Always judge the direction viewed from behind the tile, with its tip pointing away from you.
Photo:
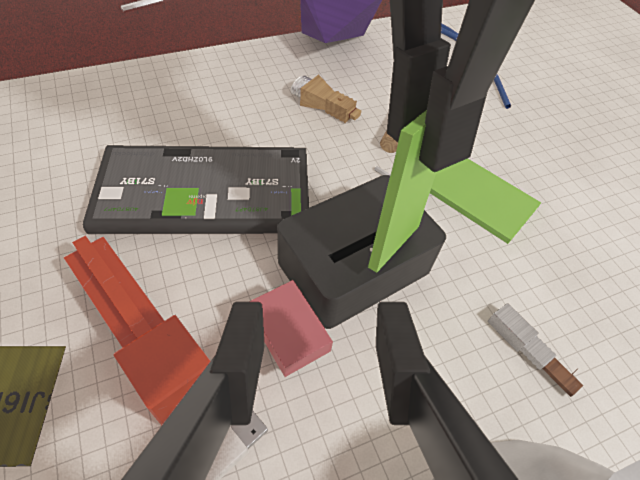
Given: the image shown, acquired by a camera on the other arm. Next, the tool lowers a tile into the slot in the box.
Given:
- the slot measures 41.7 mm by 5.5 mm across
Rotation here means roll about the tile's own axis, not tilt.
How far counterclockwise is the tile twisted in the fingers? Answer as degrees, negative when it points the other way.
+22.9
